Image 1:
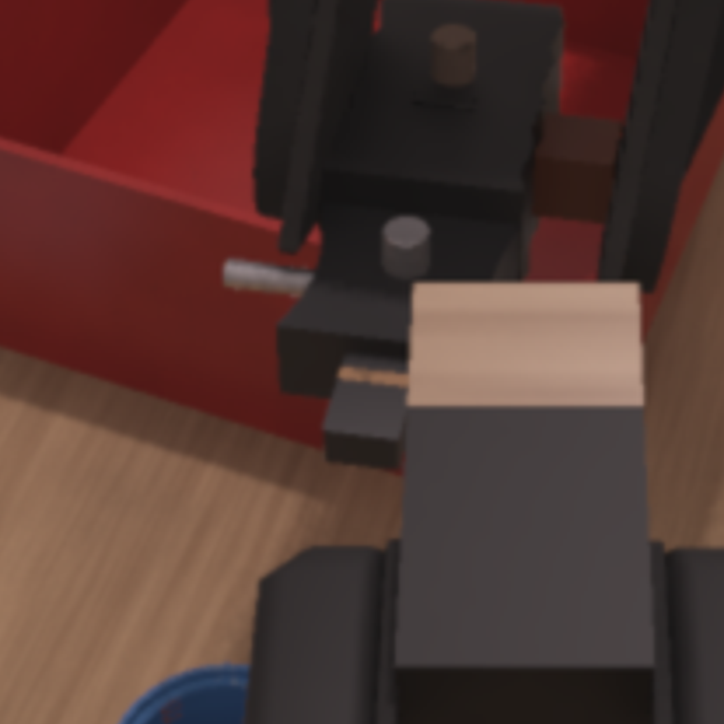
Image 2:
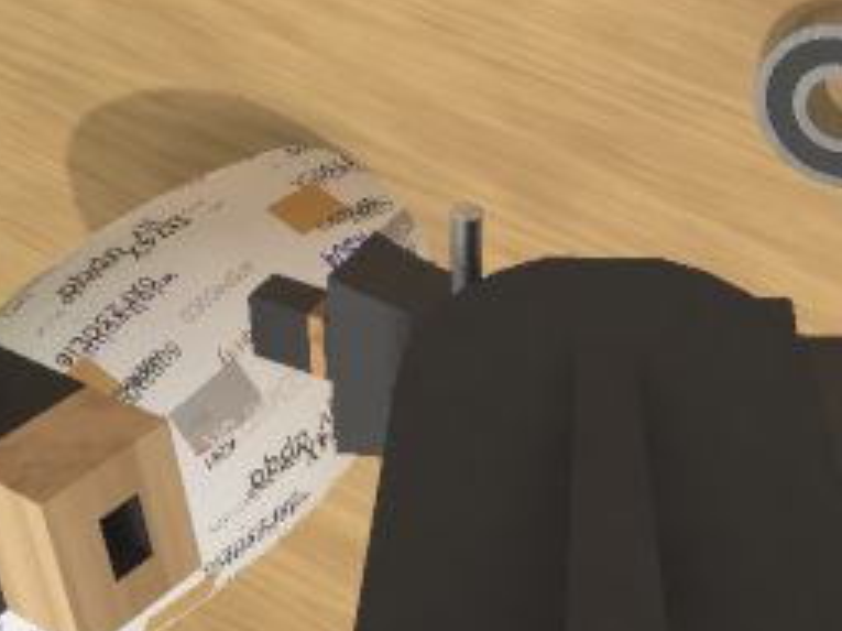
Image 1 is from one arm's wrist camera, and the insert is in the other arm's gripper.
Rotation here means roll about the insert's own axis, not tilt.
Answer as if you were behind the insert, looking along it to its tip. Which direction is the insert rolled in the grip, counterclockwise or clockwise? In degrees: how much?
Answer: 6 deg clockwise
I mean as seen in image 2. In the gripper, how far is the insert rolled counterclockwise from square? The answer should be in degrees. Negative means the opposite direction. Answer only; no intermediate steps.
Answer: -6
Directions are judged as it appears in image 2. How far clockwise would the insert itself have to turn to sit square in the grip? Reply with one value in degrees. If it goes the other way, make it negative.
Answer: -6
